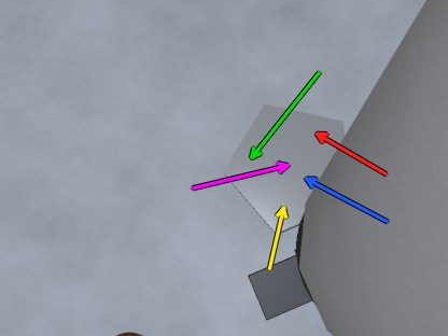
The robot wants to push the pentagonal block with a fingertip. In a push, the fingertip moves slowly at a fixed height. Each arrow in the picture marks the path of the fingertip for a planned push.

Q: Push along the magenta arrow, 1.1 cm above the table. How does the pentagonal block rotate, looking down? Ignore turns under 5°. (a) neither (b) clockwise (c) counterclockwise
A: b
